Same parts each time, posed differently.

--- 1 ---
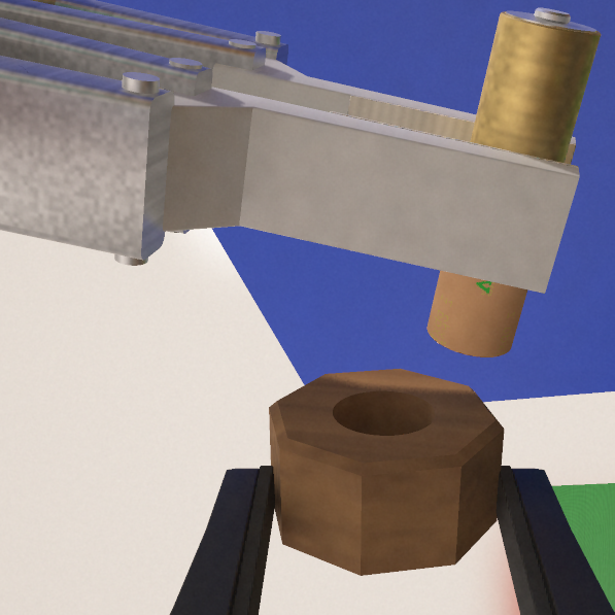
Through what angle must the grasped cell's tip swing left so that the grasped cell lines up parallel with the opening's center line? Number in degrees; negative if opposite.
-10
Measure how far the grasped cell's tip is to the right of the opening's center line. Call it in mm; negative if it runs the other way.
13.5
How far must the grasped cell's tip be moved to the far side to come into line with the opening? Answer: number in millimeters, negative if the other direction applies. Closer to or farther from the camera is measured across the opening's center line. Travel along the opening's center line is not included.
-5.1
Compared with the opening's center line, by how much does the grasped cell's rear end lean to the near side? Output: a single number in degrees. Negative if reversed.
5

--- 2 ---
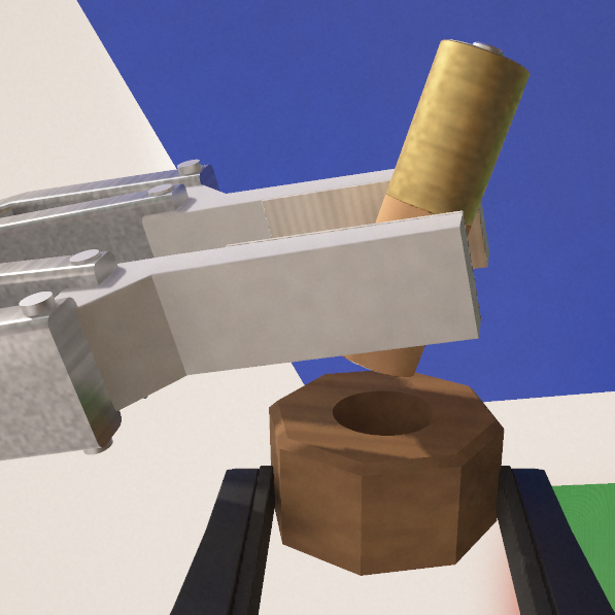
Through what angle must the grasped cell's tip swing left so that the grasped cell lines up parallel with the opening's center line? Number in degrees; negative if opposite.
-19
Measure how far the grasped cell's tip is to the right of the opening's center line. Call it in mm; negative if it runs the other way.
-2.1
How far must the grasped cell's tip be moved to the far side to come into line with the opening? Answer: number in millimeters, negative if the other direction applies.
0.0
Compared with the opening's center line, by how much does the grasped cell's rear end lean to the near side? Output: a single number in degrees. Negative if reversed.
-9
